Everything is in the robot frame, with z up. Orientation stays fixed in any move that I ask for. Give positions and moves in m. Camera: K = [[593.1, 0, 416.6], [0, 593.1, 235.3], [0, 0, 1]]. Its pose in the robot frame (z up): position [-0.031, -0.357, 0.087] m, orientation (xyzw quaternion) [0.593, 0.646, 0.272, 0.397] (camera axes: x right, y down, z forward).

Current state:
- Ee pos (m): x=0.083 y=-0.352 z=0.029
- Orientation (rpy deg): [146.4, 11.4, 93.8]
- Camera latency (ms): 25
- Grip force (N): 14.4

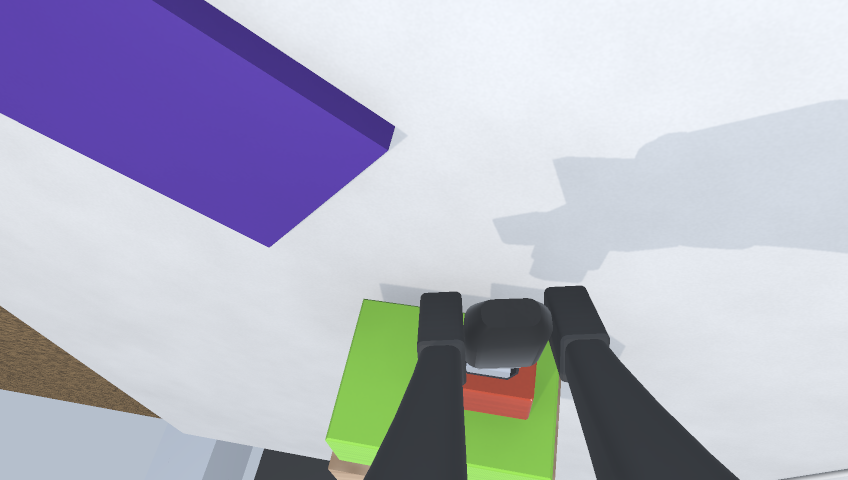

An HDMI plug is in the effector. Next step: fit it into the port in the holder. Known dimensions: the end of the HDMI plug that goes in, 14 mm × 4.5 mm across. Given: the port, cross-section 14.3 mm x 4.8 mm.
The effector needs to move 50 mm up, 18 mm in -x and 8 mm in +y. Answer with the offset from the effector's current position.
x=-0.018 y=0.008 z=0.050

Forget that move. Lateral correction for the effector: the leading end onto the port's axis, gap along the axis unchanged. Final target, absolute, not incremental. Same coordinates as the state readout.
x=0.083 y=-0.354 z=0.027
